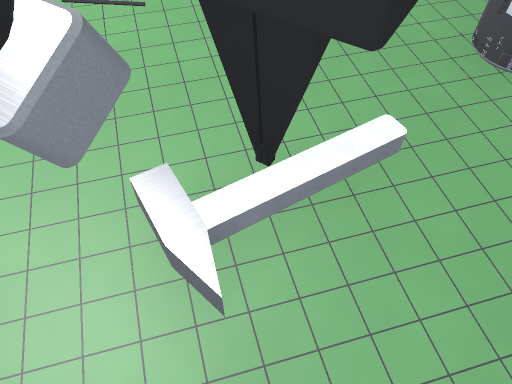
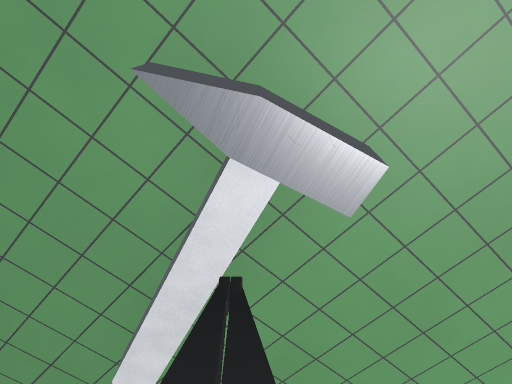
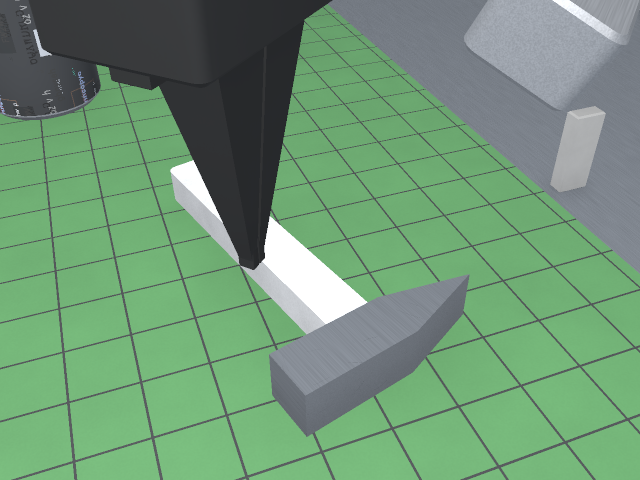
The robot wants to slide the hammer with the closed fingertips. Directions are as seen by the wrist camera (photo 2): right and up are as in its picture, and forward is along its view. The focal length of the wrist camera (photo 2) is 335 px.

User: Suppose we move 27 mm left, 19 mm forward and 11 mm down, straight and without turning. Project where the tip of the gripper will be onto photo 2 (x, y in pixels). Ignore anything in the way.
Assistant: (178, 295)

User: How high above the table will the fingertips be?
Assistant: 7 mm

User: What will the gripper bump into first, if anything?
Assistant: The hammer
